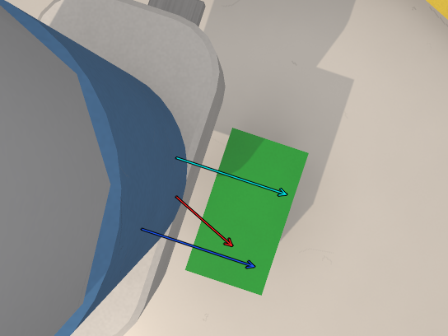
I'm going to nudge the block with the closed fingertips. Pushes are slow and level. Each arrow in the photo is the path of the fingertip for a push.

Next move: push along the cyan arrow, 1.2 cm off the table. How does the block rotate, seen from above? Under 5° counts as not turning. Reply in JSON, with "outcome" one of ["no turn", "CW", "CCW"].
{"outcome": "CW"}
